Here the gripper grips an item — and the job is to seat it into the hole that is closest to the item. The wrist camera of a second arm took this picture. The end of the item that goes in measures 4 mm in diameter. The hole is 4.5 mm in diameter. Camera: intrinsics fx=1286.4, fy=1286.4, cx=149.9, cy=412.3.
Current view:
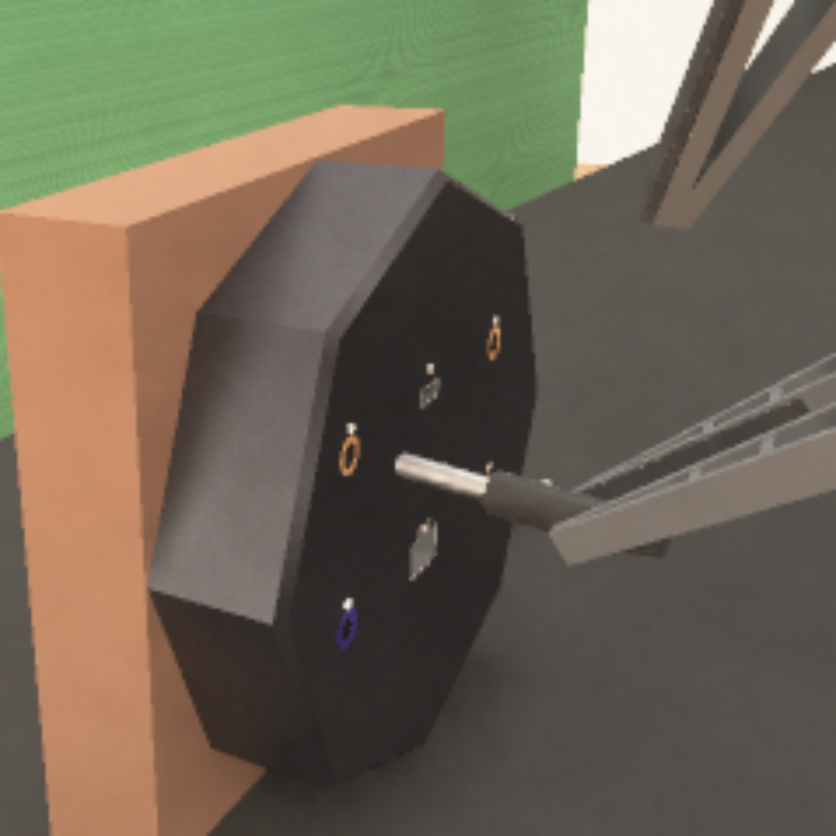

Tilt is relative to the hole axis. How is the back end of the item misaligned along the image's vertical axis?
Tilted down

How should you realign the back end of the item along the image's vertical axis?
Tilt it up

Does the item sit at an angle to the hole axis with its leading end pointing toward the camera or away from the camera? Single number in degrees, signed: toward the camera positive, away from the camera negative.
-9

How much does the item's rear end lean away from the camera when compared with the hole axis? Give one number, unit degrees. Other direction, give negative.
-9
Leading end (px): (399, 463)
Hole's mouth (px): (349, 455)
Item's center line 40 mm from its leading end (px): (627, 531)
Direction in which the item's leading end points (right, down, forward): [-0.71, -0.23, 0.67]

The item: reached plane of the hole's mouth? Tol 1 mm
No
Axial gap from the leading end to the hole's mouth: 9.0 mm
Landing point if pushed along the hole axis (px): (350, 453)
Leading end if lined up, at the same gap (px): (398, 465)
